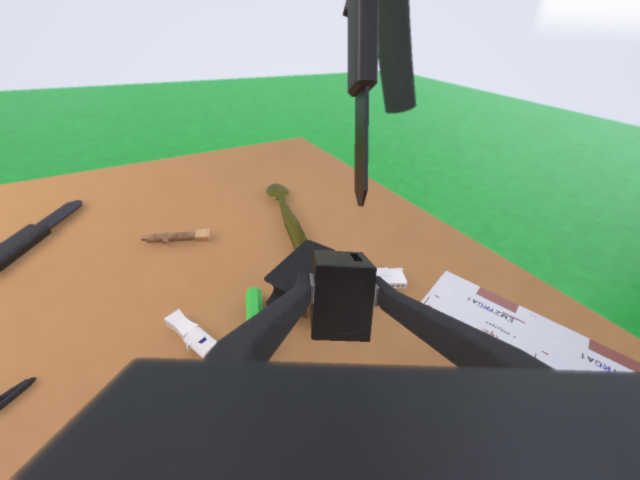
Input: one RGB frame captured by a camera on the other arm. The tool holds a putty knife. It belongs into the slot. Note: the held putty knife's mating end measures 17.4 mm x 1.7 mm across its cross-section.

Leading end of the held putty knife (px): (360, 206)
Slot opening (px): (356, 257)
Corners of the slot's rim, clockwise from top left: (349, 252), (357, 253), (363, 261), (355, 261)
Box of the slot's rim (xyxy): [349, 252, 363, 261]
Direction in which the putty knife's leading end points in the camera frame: [0.01, 0.99, 0.15]
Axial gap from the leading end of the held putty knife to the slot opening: 26.5 mm
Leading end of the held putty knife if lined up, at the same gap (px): (360, 206)
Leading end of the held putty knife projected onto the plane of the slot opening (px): (356, 257)
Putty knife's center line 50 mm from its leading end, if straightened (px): (369, 102)
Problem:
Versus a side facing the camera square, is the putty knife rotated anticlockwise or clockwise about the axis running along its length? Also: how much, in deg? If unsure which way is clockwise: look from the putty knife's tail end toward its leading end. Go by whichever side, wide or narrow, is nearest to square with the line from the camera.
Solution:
Anticlockwise, 17°
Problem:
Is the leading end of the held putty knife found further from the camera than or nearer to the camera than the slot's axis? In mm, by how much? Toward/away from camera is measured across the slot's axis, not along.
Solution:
Can't tell exactly from this view: somewhere between 7.0 mm nearer and 4.0 mm further. I'd look again from closer, or from another side.
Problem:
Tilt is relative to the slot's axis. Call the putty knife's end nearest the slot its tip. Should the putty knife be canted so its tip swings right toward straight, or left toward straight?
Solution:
Left
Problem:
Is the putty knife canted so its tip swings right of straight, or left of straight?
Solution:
Right
